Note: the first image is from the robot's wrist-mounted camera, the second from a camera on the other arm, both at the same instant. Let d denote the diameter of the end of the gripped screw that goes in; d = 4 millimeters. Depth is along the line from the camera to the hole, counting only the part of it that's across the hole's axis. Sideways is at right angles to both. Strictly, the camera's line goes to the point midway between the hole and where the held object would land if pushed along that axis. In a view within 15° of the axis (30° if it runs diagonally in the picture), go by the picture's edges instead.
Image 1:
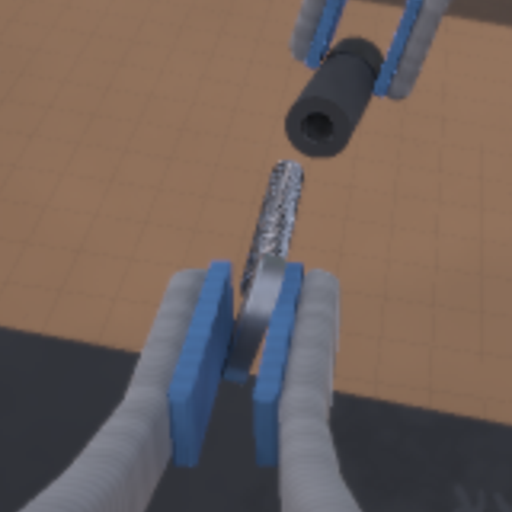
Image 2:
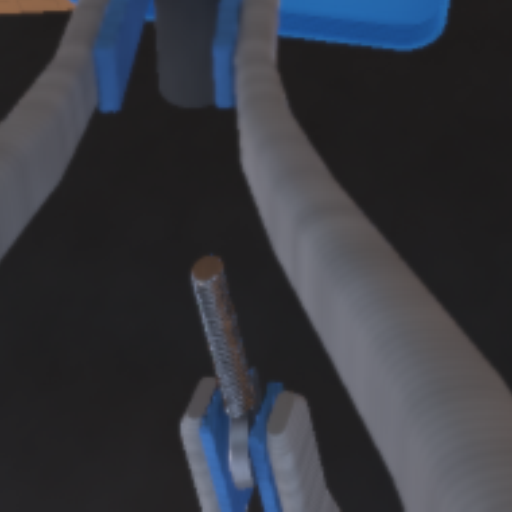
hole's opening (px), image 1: (317, 128)
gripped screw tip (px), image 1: (288, 173)
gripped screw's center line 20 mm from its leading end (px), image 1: (262, 276)
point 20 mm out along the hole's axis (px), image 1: (275, 197)
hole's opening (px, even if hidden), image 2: (199, 79)
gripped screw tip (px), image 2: (206, 268)
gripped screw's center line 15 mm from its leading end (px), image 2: (229, 360)
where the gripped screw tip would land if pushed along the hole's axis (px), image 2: (199, 112)
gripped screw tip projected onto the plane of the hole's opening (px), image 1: (334, 96)

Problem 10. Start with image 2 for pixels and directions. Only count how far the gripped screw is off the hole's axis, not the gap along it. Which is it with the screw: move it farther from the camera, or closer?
Move it farther from the camera, 5.6 mm.

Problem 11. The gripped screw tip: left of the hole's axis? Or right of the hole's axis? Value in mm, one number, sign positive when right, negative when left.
-0.3

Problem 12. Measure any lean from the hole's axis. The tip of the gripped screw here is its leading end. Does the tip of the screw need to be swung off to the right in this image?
Yes.

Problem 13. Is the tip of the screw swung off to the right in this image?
No.

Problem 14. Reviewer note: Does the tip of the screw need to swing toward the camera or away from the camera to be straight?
The tip needs to swing 2° toward the camera.

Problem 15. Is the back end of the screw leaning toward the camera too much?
Yes
